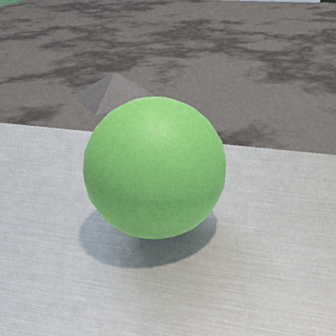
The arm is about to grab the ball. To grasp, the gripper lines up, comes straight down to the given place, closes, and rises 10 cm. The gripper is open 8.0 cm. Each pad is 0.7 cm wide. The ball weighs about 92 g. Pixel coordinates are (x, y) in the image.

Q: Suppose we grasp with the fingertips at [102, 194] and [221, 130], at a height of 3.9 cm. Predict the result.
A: It's held firmly, and lifts cleanly.
